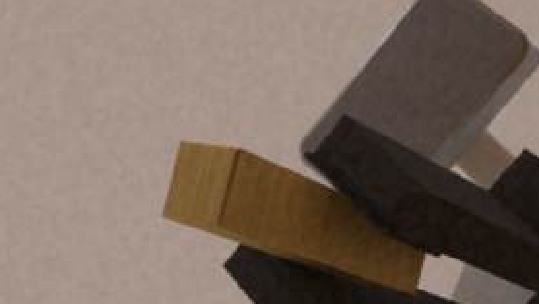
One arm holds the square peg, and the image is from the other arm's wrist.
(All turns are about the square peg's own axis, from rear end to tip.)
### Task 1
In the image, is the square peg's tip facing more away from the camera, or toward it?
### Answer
Toward
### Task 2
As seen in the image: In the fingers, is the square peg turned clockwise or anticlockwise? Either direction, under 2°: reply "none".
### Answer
Anticlockwise
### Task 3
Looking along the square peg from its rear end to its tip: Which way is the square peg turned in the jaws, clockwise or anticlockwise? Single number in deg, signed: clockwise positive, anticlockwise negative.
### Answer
+31
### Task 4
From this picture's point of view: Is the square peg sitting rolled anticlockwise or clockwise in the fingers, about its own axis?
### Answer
Anticlockwise
